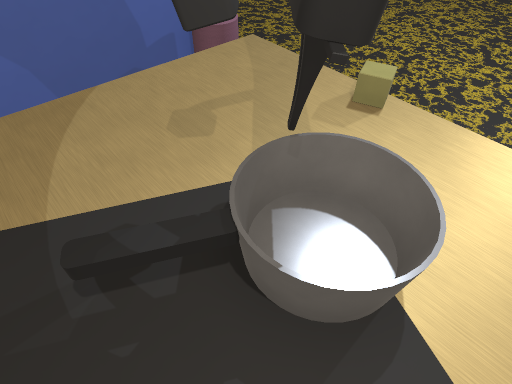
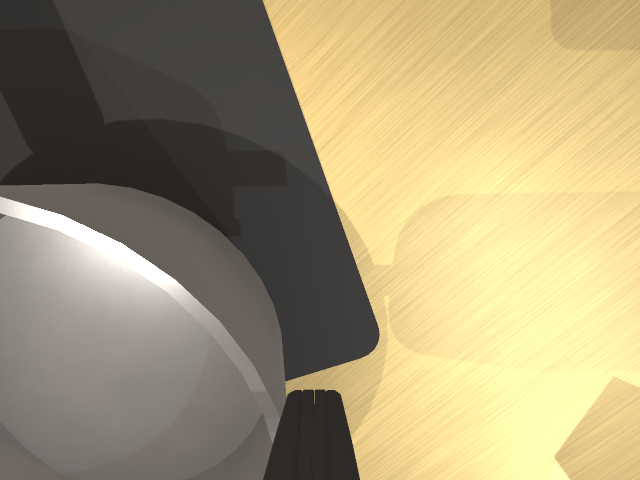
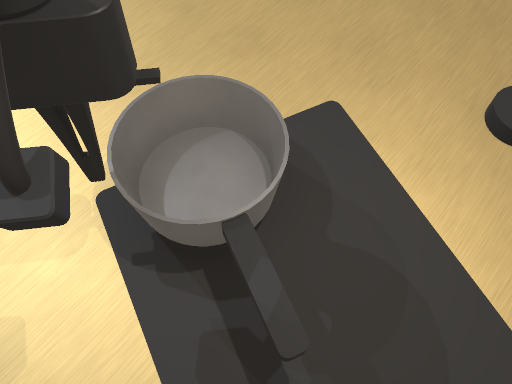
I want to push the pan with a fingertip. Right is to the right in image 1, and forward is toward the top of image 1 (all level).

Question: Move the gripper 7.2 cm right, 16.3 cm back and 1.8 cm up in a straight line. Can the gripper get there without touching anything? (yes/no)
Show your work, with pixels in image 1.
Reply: Path of the gripper's tip: [290, 127] to [458, 285]
Height above the table: 6.6 cm to 8.4 cm
Nothing is in the way.
Answer: yes
